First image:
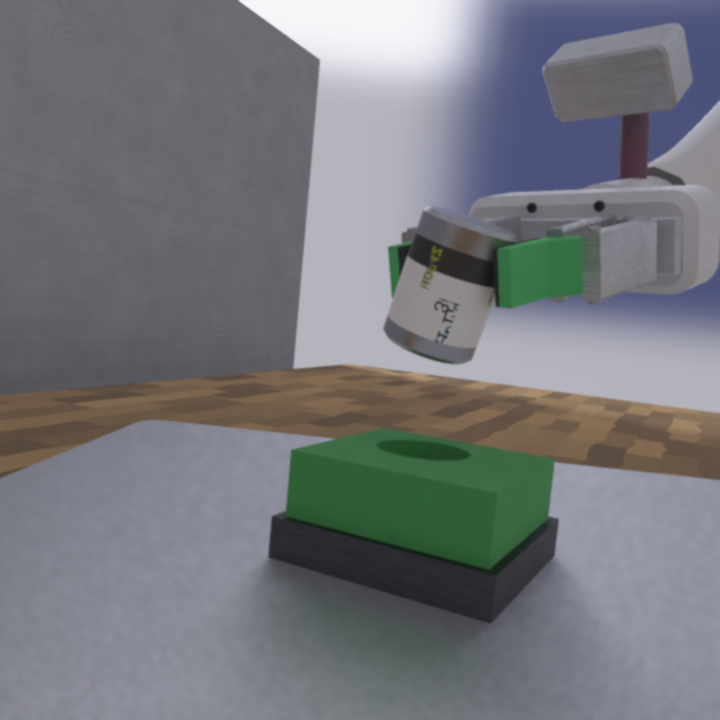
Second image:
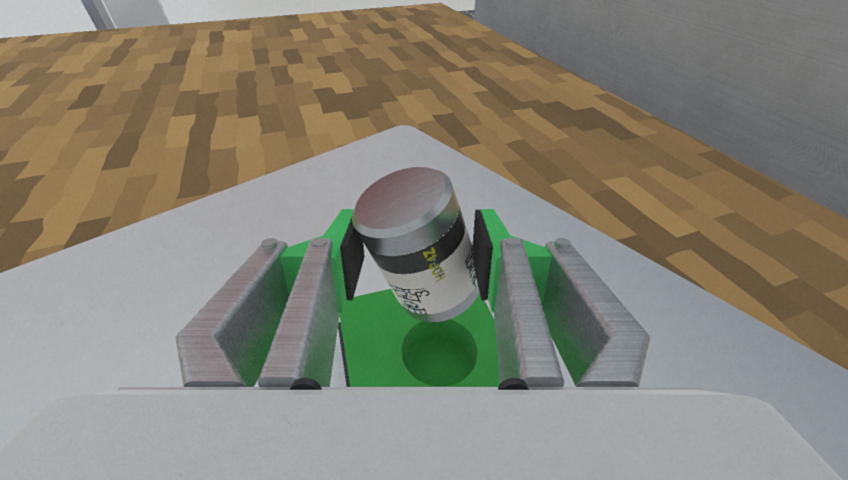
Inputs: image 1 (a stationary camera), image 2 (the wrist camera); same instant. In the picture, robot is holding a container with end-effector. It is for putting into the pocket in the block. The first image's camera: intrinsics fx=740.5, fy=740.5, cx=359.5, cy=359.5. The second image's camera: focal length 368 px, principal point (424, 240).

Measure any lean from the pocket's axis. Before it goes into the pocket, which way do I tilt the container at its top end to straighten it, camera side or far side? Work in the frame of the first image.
Far side
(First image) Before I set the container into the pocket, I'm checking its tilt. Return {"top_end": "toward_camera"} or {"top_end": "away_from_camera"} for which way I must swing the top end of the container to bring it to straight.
{"top_end": "away_from_camera"}
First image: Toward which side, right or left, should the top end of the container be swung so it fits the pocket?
left
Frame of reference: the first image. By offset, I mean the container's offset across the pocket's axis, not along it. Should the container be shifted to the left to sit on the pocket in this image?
No
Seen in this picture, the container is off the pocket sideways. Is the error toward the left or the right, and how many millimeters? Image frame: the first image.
Toward the left, 3.1 mm
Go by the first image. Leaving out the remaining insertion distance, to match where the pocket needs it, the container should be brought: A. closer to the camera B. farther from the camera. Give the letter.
B
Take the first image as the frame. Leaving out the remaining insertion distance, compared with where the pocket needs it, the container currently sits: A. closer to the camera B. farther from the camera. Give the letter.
A
